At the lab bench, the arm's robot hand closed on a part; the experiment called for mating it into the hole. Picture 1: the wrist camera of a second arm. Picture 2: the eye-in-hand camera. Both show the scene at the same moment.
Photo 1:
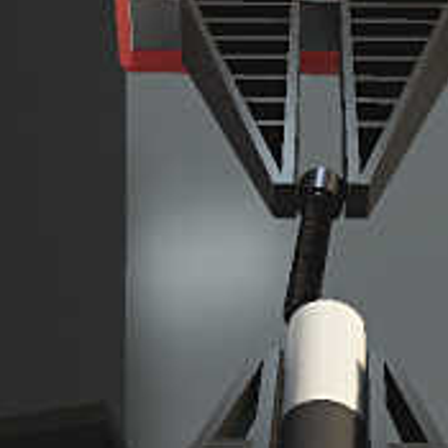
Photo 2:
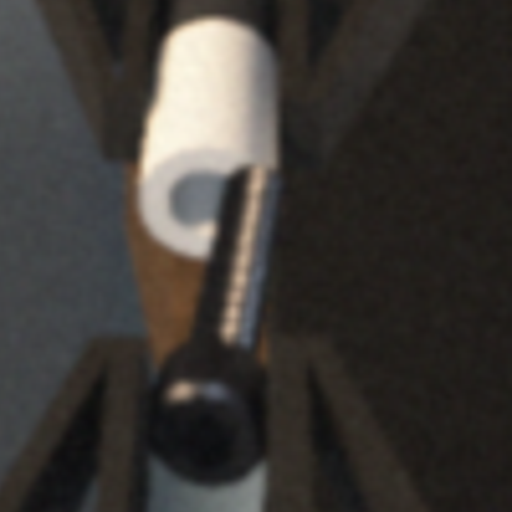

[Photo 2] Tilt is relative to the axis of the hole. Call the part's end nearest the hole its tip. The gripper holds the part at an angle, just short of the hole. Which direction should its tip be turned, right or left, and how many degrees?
Left, 5 degrees
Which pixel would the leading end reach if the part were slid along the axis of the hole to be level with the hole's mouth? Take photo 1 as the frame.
(299, 320)
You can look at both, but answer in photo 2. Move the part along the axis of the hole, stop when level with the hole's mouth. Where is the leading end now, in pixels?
(255, 186)
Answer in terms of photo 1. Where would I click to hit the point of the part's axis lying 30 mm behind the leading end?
(320, 195)
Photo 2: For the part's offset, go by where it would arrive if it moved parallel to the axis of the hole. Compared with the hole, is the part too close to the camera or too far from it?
Too close
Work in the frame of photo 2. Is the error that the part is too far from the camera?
No
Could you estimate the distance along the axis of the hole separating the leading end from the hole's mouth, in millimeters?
0 mm
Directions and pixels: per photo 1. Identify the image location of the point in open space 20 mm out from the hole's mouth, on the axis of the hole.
(329, 250)
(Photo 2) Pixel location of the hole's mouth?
(207, 202)
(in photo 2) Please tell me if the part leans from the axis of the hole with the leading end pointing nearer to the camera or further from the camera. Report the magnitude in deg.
further, 5°
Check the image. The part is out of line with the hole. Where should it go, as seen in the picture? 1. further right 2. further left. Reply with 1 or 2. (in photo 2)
2
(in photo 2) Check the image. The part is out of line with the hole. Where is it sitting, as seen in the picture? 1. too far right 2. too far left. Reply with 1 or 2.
1
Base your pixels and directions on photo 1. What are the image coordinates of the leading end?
(299, 318)
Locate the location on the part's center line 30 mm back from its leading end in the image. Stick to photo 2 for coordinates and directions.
(210, 412)
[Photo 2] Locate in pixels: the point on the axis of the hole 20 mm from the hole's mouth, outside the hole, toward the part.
(194, 362)
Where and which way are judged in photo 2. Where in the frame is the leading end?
(254, 190)
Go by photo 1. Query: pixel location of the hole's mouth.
(326, 330)
